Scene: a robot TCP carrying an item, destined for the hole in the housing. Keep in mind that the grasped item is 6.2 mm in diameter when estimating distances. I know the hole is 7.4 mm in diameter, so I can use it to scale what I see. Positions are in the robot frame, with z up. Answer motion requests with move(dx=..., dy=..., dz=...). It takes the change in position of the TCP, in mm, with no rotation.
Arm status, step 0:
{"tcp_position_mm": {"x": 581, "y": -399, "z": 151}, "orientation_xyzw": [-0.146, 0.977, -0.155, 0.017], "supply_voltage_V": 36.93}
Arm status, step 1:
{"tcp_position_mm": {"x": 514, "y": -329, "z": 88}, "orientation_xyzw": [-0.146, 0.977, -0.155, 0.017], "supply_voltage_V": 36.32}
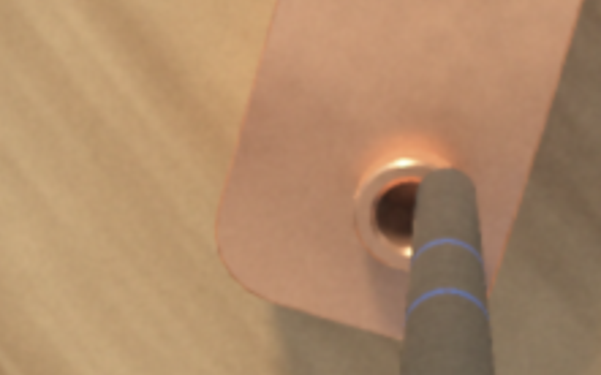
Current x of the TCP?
514
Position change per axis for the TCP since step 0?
{"x": -67, "y": 70, "z": -63}
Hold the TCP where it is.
move(dx=0, dy=0, dz=0)
